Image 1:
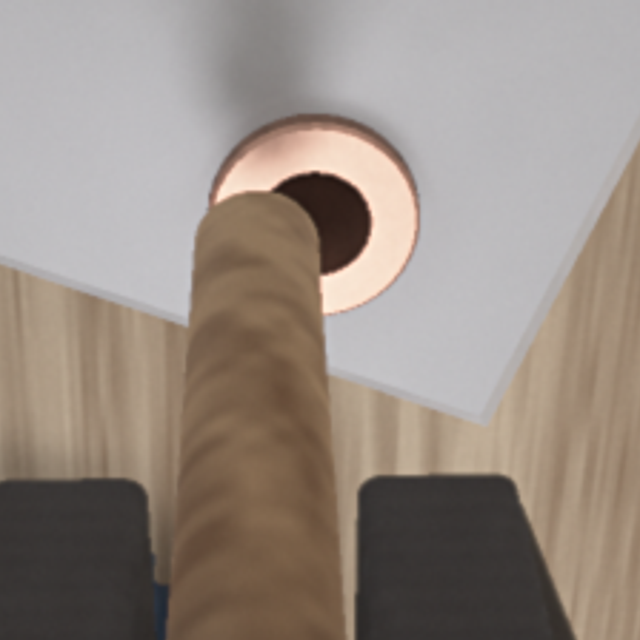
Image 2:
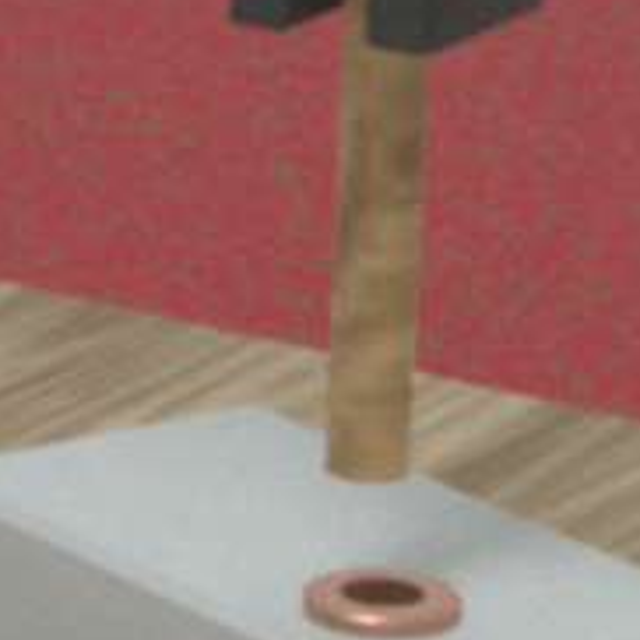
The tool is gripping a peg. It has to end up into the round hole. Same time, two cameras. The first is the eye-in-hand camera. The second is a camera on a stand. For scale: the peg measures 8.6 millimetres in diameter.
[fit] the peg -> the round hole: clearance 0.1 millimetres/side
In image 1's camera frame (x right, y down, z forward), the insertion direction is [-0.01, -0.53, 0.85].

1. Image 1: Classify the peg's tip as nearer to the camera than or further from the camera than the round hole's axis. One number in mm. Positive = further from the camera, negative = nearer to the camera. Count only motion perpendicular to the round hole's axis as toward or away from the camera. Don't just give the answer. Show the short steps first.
Image 1: tip at [256, 247], round hole at [314, 225]
Image 2: tip at [366, 470], round hole at [382, 592]
Let g be the gap along the axis, d the offset away from image 1's camera, and s the offset to the right in image 1
s ≈ -4.2 mm
In image 1 it looks 1.3 mm out along the axis: 0.42 g + 0.91 d + 0.03 s = 1.3
In image 2 it looks 12.4 mm out along the axis: 0.94 g - 0.3 d - 0.15 s = 12.4
Solving: g = 11.3 mm, d = -3.7 mm
Final answer: -3.7
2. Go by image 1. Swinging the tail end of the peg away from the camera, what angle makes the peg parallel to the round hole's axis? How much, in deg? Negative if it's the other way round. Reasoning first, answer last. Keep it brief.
If it were straight, the peg would be seen about 26° from end-on
It's seen about 26° from end-on
Its tail end leans 26 - 26 = 0°
Final answer: 0
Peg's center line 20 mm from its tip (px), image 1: [256, 394]
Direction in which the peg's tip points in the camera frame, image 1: [-0.01, -0.53, 0.85]
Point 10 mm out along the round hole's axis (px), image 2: [387, 500]
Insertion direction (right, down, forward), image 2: [0.01, 0.96, 0.26]
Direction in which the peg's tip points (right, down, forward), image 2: [0.01, 0.96, 0.26]
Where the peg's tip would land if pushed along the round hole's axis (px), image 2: [361, 574]
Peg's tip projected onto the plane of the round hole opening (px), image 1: [256, 181]
